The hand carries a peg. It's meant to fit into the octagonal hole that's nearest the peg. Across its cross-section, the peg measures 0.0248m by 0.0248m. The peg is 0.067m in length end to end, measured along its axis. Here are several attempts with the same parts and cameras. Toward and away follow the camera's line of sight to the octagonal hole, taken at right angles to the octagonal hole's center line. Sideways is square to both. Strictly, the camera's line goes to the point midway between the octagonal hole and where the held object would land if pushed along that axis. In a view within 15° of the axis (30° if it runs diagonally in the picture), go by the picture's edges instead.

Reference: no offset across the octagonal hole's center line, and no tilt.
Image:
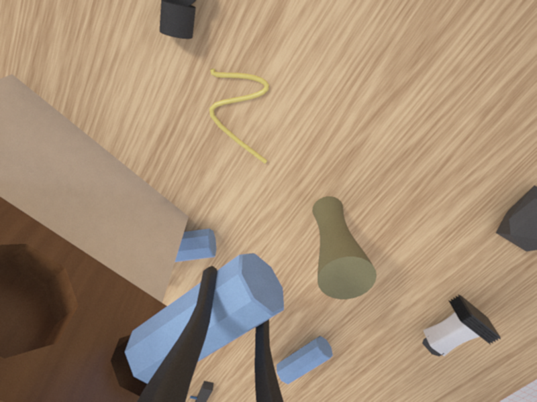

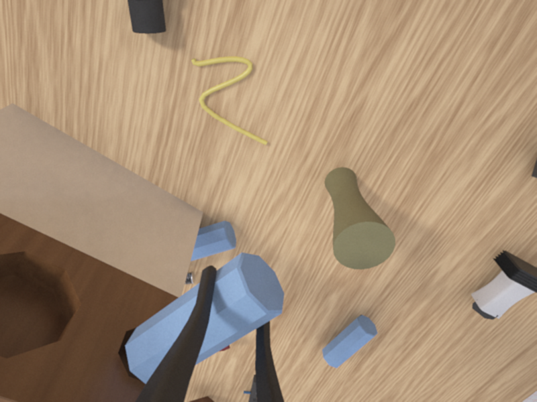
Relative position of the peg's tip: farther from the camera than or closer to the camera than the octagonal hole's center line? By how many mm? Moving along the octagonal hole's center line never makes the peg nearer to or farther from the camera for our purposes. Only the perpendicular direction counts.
2.4 mm closer
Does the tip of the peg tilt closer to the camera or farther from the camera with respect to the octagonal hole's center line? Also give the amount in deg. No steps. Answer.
5° closer
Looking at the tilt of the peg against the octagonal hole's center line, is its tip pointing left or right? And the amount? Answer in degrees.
10° left
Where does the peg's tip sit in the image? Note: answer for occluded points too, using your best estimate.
[150, 355]
